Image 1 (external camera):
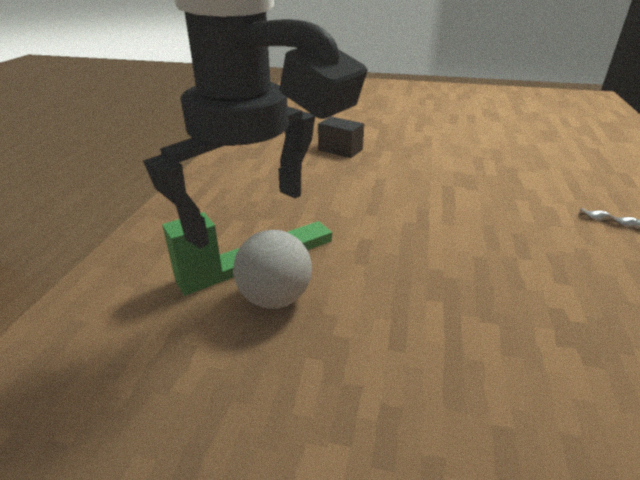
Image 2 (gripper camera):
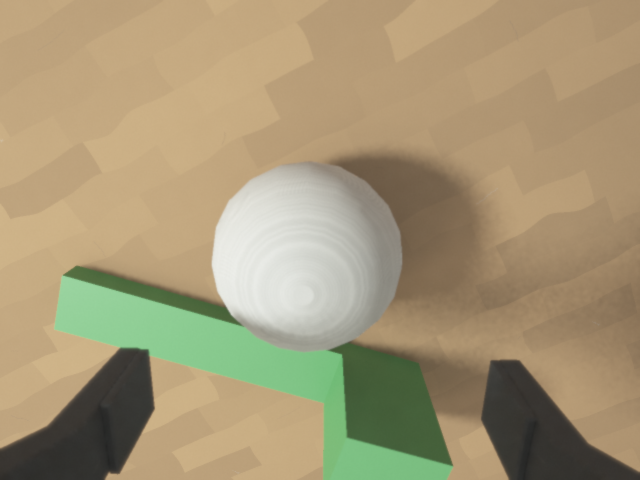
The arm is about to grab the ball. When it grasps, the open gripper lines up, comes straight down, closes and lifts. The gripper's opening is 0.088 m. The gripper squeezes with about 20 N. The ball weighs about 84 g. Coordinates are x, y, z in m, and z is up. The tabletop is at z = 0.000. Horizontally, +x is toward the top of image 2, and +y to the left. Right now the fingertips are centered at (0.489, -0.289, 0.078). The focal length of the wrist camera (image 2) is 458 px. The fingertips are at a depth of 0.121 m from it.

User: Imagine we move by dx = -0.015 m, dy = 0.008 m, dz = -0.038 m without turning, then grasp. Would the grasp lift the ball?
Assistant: No.

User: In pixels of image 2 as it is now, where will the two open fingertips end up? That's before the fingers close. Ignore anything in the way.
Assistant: (174, 349) and (422, 357)

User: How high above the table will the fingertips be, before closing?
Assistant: 0.039 m

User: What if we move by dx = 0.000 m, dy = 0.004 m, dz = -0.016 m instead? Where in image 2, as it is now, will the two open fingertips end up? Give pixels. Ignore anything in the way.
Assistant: (157, 346) and (452, 355)

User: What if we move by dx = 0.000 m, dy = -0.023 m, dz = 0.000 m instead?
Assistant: (238, 379) and (572, 390)
